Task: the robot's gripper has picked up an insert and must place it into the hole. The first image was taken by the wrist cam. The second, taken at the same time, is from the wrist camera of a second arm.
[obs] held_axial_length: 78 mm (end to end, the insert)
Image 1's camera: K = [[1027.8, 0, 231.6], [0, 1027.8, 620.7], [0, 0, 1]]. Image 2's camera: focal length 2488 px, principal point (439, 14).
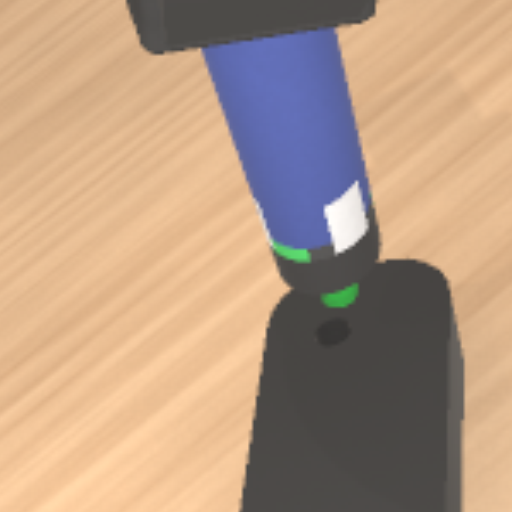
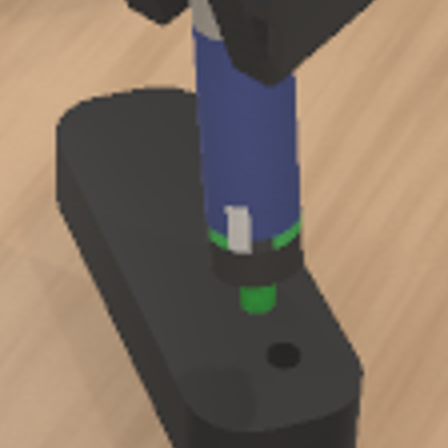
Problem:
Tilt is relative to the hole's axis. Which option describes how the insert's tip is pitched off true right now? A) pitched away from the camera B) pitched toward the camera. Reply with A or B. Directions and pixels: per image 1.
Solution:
A
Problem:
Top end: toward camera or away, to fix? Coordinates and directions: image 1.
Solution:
away
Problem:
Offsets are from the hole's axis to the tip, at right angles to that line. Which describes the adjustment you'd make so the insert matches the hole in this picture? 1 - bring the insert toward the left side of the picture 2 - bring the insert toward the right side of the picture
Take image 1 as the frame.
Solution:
1
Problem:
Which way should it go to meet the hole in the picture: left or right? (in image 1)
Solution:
Left
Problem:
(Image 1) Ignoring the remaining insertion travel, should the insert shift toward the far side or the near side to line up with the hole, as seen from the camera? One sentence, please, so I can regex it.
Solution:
It should shift toward the far side.
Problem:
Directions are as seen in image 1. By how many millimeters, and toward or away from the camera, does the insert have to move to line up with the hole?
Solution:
2.9 mm away from the camera.
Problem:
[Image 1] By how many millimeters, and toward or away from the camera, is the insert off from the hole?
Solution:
2.9 mm toward the camera.
